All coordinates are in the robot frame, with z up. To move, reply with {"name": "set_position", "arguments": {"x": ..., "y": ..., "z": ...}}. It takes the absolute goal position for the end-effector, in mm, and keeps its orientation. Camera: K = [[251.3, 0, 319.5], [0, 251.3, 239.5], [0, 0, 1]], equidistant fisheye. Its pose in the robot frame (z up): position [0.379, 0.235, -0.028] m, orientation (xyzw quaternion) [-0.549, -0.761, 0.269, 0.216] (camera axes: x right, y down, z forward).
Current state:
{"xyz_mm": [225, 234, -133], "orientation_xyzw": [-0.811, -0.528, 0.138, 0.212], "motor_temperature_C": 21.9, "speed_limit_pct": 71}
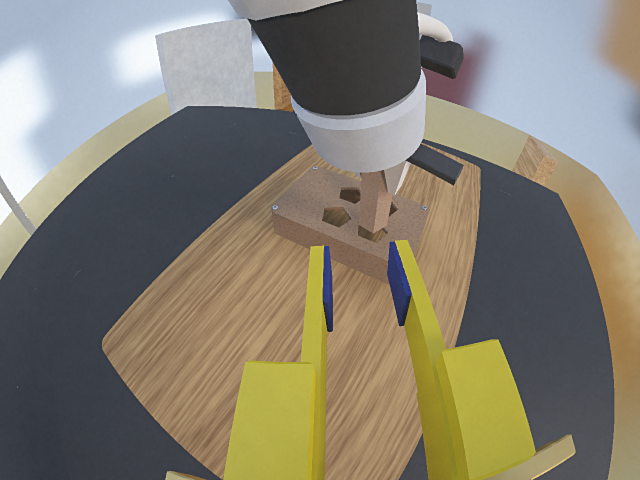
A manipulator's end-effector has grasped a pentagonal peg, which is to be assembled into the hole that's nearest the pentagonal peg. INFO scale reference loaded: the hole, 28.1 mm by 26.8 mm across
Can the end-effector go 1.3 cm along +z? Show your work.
Now at [225, 234, -133]
Move by [0, 0, 13]
x: 225 + 0 = 225
y: 234 + 0 = 234
z: -133 + 13 = -120
So: {"name": "set_position", "arguments": {"x": 225, "y": 234, "z": -120}}
